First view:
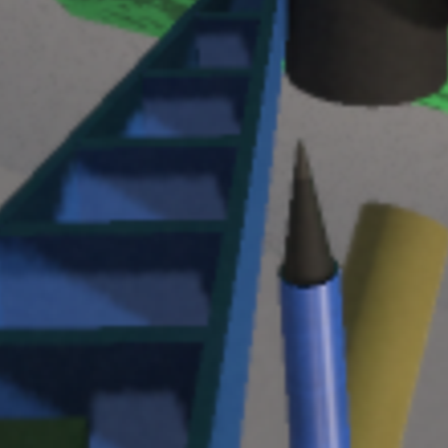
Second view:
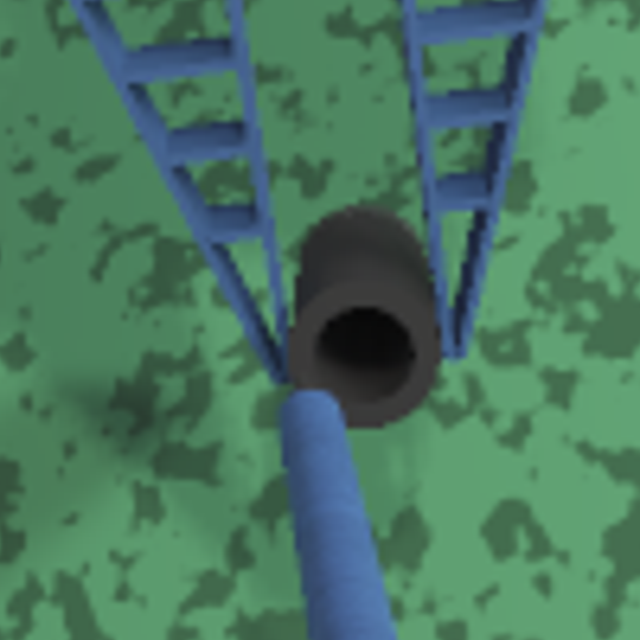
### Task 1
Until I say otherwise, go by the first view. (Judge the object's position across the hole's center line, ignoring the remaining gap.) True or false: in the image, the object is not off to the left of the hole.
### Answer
False
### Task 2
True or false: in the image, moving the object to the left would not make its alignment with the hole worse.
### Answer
False
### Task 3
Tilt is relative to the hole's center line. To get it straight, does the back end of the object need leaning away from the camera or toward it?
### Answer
Toward the camera
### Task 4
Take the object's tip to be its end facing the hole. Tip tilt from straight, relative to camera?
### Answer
2° toward the camera.
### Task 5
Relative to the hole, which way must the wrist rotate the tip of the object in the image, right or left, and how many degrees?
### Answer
Right, 5 degrees
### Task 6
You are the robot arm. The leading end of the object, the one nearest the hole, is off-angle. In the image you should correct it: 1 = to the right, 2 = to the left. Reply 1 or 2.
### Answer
1
